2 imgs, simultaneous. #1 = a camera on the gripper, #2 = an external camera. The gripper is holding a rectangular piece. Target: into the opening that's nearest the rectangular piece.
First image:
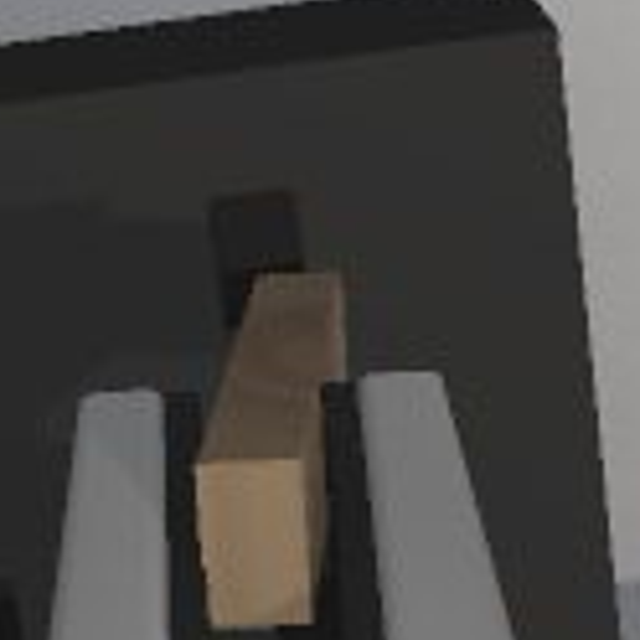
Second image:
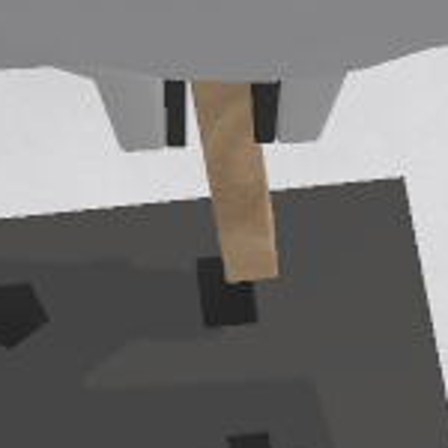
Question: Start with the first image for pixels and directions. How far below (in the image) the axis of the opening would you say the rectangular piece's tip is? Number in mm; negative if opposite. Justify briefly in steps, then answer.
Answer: Tip at [302, 340], opening at [259, 260]
Gap along the axis ≈ 12.4 mm
Pushed straight in, it lands at [297, 298]
Its miss has a component of 37.6 px toward the bottom of the picture
Scale that way ≈ 13.85 px/mm
Offset = 37.6 / 13.85 = 2.7 mm
So: 2.7
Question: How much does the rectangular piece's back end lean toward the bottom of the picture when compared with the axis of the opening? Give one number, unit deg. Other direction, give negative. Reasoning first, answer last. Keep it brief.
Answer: Tip at [302, 340]
30 mm back along its center line: [271, 471]
If it were straight, that would be at [319, 464]
The difference has a component of 7.8 px toward the bottom of the picture
At about 16.85 px/mm, that's 7.8 / 16.85 = 0.5 mm
Its back end leans asin(0.5 / 30) = 1° that way, so its tip points toward the top of the picture
So: 1
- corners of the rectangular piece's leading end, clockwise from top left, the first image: [256, 275], [340, 271], [348, 404], [265, 408]
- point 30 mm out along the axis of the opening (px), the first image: [267, 364]
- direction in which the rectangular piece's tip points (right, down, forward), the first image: [0.13, -0.29, 0.95]
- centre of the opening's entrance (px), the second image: [226, 290]
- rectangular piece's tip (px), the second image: [249, 245]
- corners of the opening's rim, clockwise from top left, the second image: [194, 258], [248, 253], [259, 322], [204, 328]
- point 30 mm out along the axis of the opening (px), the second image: [223, 126]
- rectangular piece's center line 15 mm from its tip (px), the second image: [235, 164]
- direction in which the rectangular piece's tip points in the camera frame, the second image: [0.09, 0.59, 0.80]
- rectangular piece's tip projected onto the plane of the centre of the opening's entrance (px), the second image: [250, 310]
